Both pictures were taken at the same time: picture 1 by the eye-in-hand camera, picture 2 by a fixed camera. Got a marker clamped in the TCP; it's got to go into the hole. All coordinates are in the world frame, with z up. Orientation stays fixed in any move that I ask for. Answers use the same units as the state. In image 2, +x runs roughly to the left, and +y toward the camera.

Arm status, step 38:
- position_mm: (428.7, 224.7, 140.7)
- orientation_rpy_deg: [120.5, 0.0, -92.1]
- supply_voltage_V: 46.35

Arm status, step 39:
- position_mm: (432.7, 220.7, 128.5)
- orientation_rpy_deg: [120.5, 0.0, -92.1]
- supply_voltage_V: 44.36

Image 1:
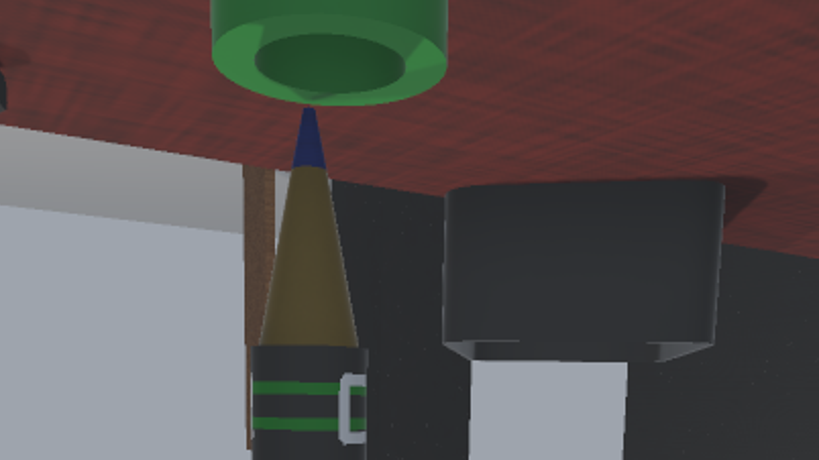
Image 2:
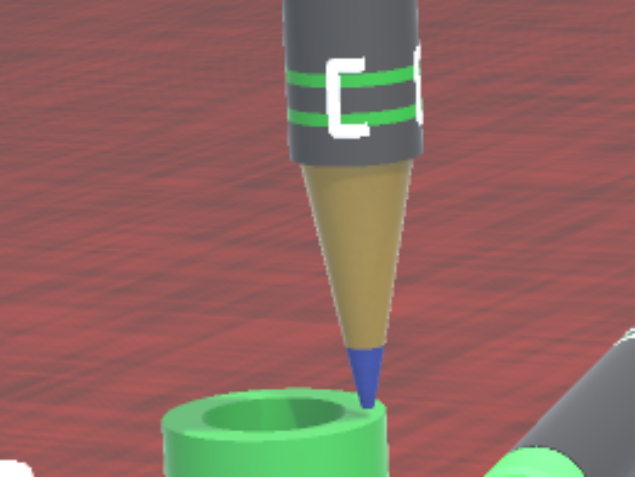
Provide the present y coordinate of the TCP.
220.7 mm
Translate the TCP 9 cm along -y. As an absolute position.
(432.7, 130.7, 128.5)
